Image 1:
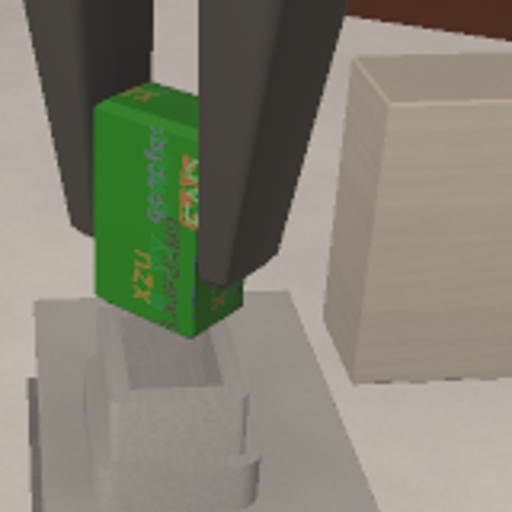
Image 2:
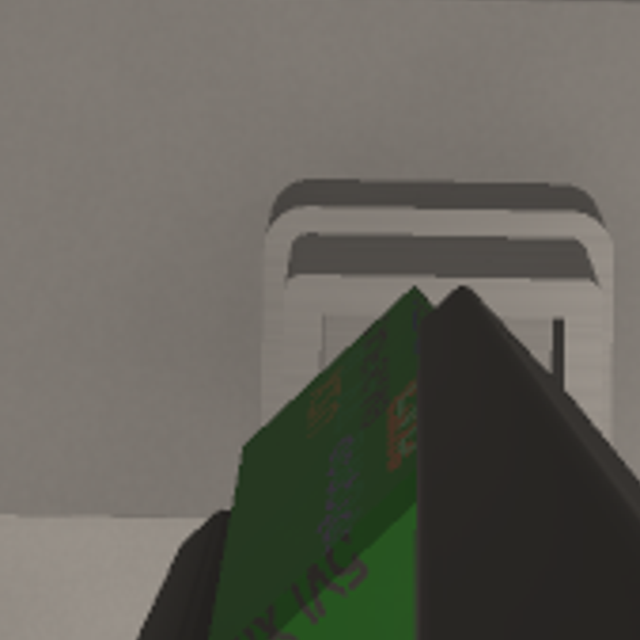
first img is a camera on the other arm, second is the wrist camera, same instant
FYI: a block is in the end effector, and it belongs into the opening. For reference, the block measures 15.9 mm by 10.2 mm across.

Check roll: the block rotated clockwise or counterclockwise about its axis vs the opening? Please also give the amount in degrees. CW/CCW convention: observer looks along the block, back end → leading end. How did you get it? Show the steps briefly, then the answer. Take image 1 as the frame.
Across its leading end, its midline runs from (126, 289) to (211, 326)
Matched to the opening, that would run from (161, 280) to (174, 336)
So it's rolled about 44° counterclockwise
=> Counterclockwise, 44°
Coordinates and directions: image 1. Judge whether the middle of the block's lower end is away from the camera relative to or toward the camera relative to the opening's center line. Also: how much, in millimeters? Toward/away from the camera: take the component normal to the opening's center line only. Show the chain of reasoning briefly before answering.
Image 1: leading end at (168, 307), opening at (169, 349)
Image 2: leading end at (379, 414), opening at (441, 398)
Let g be the gap along the axis, d the offset away from image 1's camera, and s the offset to the right in image 1
s ≈ -0.3 mm
In image 1 it looks 5.3 mm out along the axis: 0.84 g + 0.54 d = 5.3
In image 2 it looks -4.3 mm across the axis (right is positive): -0.97 d + 0.24 s = -4.3
Solving: g = 3.5 mm, d = 4.4 mm
=> Away, 4.4 mm
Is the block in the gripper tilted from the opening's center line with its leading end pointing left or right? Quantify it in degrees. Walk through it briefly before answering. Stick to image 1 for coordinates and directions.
Leading end at (168, 307)
20 mm back along its center line: (172, 162)
If it were straight, that would be at (172, 162)
The difference has a component of 0.0 px left
At about 8.43 px/mm, that's 0.0 / 8.43 = 0.0 mm
Its back end leans asin(0.0 / 20) = 0° that way
=> 0°
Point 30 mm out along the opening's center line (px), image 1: (176, 125)
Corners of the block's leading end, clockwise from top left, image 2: (263, 440), (413, 299), (495, 389), (345, 530)
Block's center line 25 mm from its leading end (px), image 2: (380, 621)
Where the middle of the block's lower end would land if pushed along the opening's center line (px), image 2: (379, 392)
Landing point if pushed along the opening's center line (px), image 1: (167, 331)
